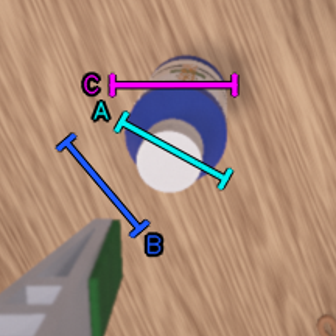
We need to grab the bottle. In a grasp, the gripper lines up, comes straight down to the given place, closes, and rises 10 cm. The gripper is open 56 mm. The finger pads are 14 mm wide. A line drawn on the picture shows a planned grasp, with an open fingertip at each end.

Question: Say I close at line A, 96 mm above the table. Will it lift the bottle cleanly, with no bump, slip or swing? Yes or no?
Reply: Yes
